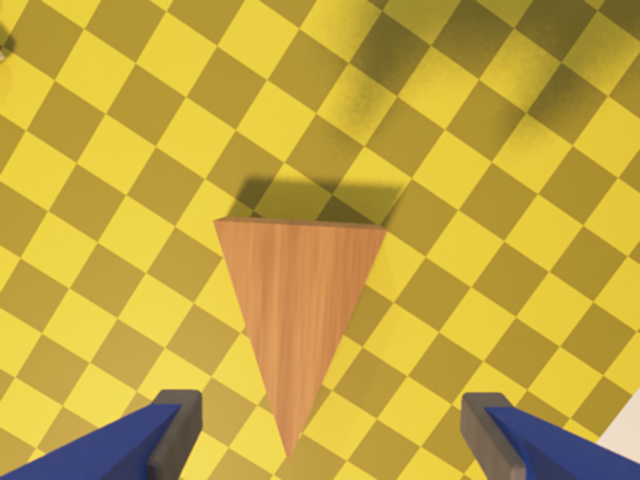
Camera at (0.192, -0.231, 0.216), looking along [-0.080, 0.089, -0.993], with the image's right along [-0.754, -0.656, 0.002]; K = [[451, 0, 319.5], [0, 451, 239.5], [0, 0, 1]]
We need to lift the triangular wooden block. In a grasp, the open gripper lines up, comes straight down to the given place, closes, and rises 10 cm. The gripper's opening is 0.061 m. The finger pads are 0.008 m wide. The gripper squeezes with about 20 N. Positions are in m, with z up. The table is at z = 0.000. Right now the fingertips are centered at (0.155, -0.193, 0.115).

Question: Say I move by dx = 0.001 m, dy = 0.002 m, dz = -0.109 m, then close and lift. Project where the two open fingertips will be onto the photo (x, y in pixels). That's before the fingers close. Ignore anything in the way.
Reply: (255, 299) and (383, 300)

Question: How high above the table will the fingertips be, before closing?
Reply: 0.006 m

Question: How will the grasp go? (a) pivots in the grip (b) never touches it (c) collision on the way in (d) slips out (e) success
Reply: c
